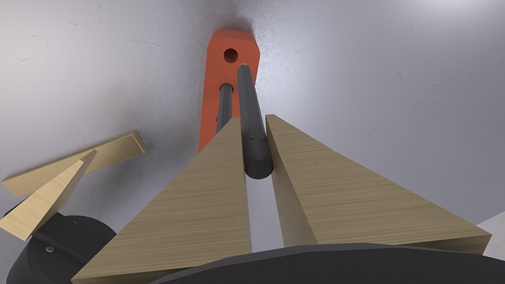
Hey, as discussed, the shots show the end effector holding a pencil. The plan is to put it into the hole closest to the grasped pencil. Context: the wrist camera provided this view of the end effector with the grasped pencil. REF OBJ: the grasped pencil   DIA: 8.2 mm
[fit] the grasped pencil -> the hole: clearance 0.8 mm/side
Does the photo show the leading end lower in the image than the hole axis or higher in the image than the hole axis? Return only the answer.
higher

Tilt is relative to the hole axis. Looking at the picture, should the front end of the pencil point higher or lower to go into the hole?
lower

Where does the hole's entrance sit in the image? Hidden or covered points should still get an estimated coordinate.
[230, 55]

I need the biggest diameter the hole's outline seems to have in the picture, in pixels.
15

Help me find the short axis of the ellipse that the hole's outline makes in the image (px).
15

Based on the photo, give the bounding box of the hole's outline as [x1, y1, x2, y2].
[223, 48, 238, 63]

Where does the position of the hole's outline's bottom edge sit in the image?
[231, 63]

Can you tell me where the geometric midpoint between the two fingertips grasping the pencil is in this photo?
[254, 136]

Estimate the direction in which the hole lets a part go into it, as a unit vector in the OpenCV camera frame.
[-0.06, -0.48, 0.88]

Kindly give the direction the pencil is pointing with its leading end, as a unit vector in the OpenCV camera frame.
[-0.07, -0.50, 0.86]

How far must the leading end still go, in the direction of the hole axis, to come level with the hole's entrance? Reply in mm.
Can't tell exactly when looking along the axis: about 9 to 30 mm. A side view would settle it.

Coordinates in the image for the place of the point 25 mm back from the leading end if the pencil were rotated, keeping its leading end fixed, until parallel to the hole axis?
[244, 74]

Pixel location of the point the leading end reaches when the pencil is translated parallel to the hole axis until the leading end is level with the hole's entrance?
[241, 54]
